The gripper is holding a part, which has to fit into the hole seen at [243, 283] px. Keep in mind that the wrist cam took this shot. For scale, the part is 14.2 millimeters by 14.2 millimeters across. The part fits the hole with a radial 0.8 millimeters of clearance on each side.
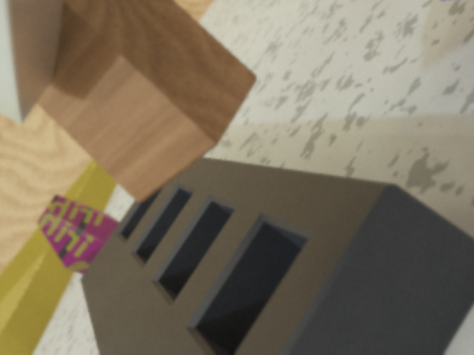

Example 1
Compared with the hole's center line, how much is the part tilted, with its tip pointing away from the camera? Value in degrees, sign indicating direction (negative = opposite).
-1
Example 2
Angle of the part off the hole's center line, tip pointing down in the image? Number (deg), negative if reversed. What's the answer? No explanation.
8
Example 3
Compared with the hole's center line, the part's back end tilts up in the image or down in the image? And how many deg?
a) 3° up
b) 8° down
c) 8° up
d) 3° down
c
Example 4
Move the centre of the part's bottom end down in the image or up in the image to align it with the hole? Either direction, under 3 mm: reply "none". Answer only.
down
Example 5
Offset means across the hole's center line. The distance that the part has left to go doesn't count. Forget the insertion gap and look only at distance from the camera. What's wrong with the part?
Too close to the camera.
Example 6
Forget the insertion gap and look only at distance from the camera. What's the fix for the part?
Move it away from the camera.
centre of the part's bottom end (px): (200, 141)
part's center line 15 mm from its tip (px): (104, 50)
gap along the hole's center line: 0.0132 m
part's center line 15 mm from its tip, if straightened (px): (93, 64)
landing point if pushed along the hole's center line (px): (299, 212)
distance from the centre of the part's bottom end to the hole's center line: 0.0104 m
